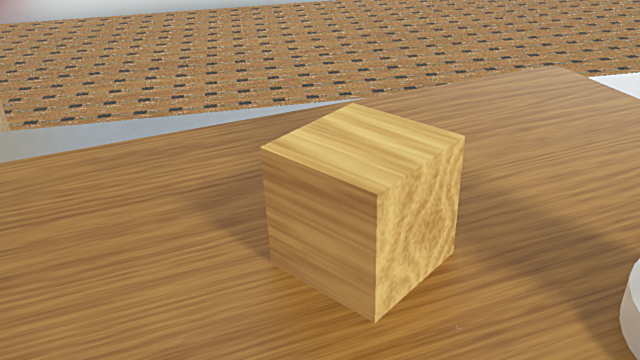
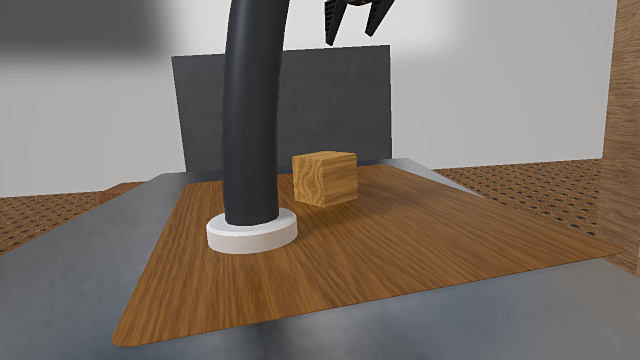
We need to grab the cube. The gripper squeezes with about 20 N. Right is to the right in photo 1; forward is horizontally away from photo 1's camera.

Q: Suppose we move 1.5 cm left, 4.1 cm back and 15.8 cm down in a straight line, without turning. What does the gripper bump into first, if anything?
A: The cube
